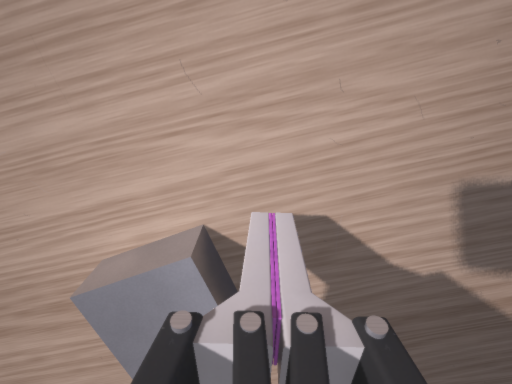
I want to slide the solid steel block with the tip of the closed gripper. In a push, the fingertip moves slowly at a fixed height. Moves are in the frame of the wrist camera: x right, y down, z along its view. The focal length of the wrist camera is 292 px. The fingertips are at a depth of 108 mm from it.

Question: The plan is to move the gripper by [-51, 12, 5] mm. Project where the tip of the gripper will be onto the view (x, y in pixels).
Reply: [138, 262]

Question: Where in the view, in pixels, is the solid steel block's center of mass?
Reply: [168, 302]

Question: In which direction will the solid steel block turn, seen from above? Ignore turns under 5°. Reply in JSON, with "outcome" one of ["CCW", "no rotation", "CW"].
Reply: {"outcome": "CCW"}

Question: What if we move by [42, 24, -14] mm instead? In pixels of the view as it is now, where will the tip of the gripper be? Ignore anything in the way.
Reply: [402, 315]
